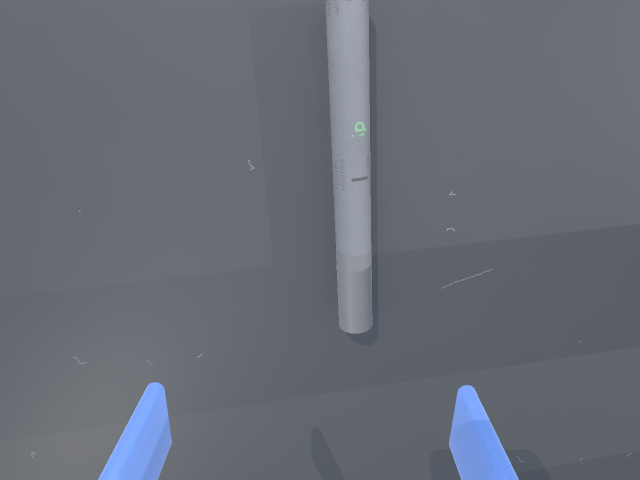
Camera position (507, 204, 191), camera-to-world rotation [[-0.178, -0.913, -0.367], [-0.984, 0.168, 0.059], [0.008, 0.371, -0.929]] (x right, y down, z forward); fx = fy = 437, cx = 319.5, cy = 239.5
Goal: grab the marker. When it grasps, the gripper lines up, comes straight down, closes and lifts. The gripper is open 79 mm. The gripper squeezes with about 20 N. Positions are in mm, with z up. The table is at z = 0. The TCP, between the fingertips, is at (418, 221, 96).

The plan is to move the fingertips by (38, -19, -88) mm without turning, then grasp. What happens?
It's held firmly, and lifts cleanly.

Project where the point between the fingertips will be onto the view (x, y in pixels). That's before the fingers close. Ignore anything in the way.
(340, 188)

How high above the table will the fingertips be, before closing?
8 mm
